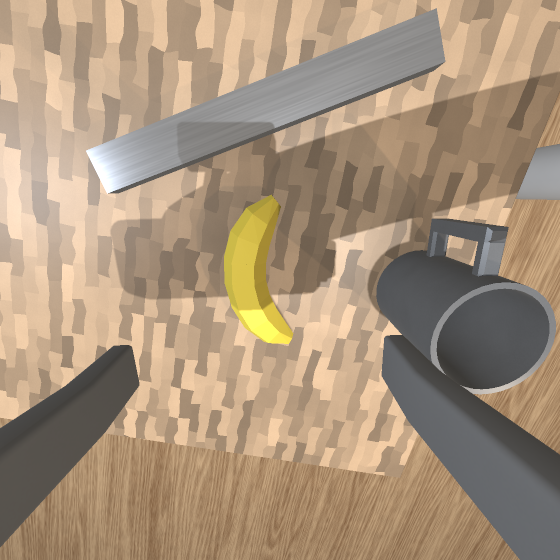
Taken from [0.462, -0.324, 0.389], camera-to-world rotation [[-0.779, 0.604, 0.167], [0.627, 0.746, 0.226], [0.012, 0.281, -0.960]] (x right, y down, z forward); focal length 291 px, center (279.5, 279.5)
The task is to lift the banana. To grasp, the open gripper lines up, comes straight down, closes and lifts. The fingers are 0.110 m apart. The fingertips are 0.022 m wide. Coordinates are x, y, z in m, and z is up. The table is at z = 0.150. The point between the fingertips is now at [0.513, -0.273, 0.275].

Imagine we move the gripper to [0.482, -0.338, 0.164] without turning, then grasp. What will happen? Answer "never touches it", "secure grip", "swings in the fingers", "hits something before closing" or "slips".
slips

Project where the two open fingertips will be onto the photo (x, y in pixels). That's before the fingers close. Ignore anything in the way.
[169, 199] and [317, 194]

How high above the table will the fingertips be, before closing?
0.014 m

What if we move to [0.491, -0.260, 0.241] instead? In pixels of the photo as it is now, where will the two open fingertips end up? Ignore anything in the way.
[208, 324] and [406, 317]

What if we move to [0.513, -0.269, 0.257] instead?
[158, 352] and [374, 344]

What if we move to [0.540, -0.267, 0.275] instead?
[105, 406] and [341, 397]

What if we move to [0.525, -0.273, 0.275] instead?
[118, 380] and [360, 371]

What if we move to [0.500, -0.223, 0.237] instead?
[242, 374] and [424, 367]

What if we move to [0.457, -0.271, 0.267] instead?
[236, 288] and [485, 278]

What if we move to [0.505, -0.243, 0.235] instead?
[213, 354] and [397, 348]
